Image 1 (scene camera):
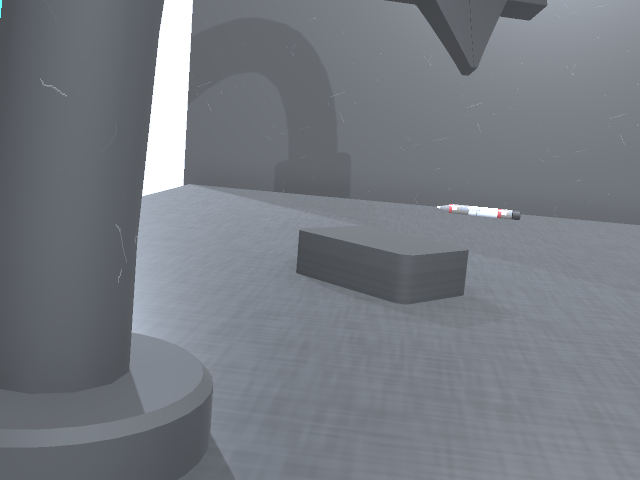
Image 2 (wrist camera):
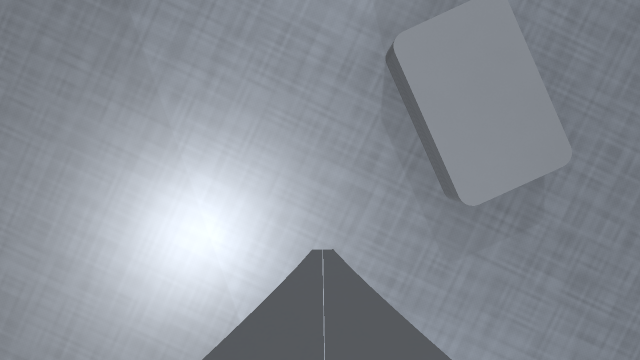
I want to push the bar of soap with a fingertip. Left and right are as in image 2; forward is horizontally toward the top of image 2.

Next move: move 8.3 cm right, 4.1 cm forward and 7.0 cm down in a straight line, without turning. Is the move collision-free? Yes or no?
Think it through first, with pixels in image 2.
Path of the gripper's tip: (323, 267) to (528, 124)
Height above the table: 13.4 cm to 6.5 cm
Nothing is in the way.
Answer: Yes
